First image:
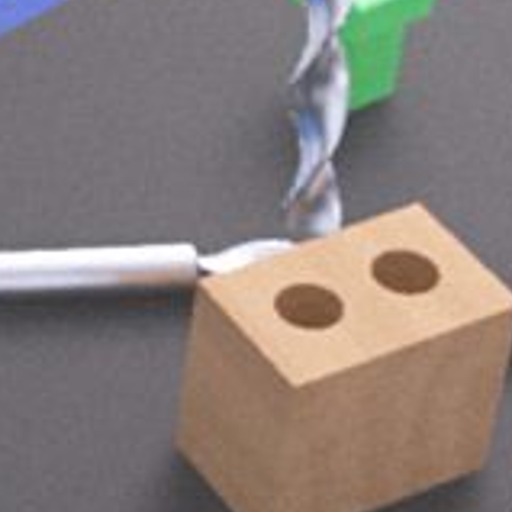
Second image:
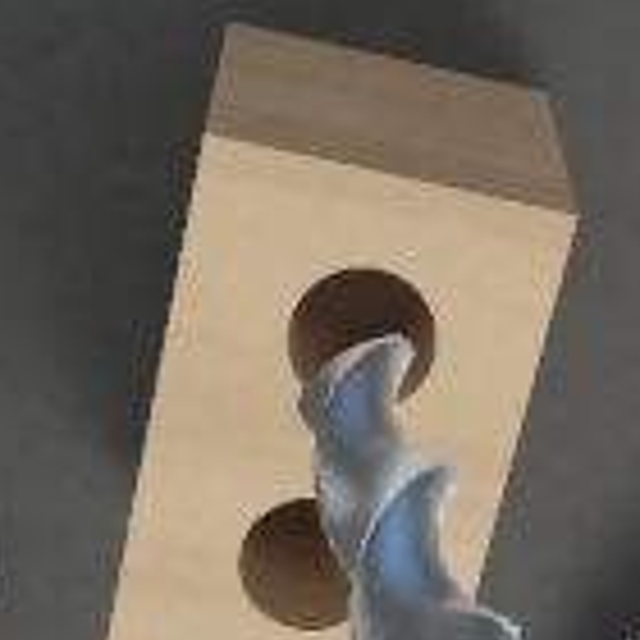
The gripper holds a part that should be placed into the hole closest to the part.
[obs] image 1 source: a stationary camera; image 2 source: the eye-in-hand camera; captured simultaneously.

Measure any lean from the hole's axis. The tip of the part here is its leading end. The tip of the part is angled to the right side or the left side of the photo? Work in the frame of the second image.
It is angled to the left side.
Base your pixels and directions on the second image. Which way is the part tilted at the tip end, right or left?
Left
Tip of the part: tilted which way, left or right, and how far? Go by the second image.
6° to the left
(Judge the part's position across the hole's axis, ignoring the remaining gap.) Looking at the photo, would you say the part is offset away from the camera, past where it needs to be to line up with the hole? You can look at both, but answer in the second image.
No
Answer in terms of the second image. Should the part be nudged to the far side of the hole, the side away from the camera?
Yes
